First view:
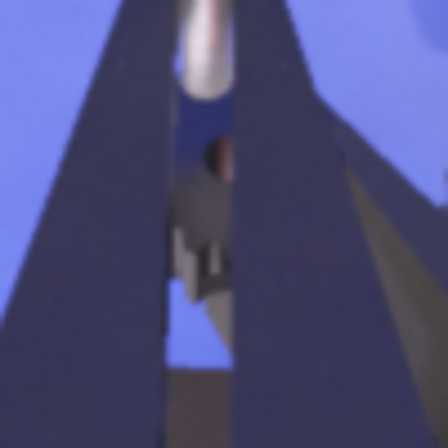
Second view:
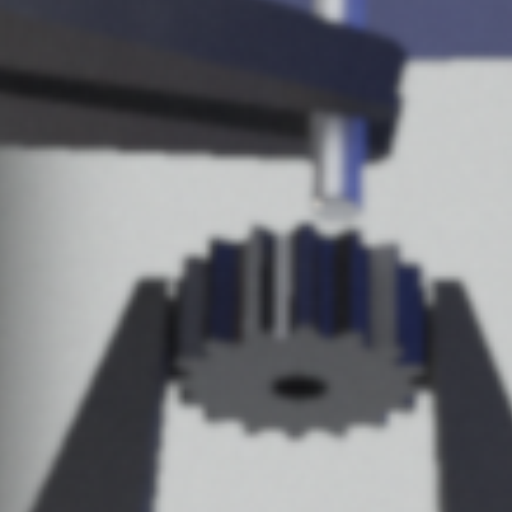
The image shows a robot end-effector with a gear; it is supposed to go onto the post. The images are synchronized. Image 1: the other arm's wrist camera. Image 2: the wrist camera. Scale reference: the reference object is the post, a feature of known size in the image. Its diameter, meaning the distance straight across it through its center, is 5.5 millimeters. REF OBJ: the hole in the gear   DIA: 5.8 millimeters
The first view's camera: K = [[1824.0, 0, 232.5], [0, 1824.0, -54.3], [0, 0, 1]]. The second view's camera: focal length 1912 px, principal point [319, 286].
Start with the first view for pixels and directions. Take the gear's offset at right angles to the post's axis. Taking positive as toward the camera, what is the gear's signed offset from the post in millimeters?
+4 mm
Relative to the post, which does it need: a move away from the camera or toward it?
away
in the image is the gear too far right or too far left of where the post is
too far right
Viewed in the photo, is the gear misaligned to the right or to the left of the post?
Right
